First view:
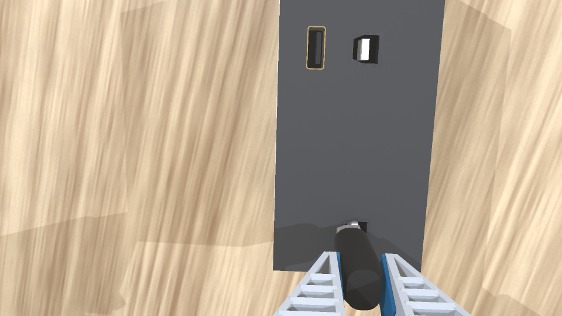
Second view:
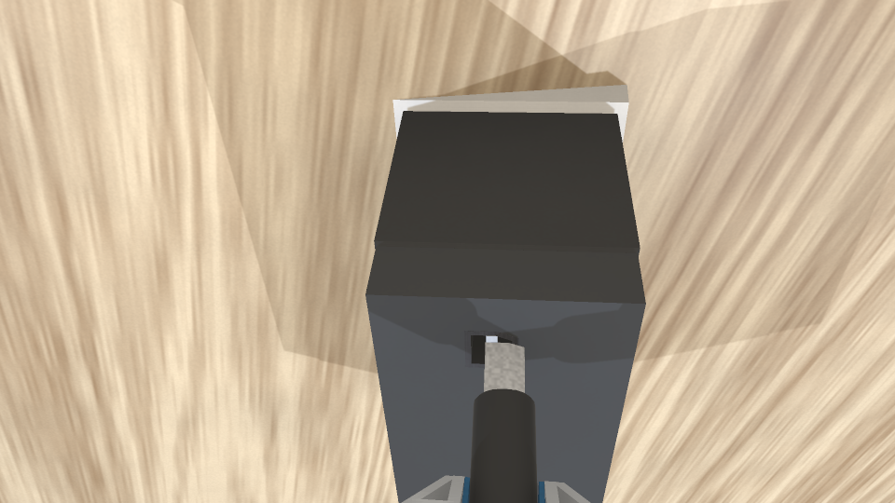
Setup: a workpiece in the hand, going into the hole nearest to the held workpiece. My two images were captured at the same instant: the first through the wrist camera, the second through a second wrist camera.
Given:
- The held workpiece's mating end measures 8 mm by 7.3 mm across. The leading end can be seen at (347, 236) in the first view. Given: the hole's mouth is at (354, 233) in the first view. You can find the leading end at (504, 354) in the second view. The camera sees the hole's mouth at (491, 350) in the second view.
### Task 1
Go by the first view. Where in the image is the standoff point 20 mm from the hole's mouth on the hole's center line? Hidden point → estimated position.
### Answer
(362, 257)
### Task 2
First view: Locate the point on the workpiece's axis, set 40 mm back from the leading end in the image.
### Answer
(362, 286)
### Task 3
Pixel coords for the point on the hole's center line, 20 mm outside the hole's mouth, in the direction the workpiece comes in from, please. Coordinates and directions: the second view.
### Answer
(487, 440)
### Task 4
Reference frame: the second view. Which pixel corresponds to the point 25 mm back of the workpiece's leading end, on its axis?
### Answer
(503, 476)
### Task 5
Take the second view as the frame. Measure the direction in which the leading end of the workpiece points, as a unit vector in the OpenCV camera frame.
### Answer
[0.06, -0.71, 0.70]
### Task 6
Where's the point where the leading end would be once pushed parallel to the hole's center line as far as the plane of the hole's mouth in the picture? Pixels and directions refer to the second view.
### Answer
(504, 349)
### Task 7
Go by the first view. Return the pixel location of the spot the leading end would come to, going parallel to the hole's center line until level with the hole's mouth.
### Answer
(347, 234)
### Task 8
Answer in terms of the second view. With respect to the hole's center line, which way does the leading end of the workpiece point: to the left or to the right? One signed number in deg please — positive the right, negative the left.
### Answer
-0.8
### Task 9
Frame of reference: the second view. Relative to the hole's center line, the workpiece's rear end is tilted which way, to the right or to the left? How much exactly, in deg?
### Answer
Right, 0.8°
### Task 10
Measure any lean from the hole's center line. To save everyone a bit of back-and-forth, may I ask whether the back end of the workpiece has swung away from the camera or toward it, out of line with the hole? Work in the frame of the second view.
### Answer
Away
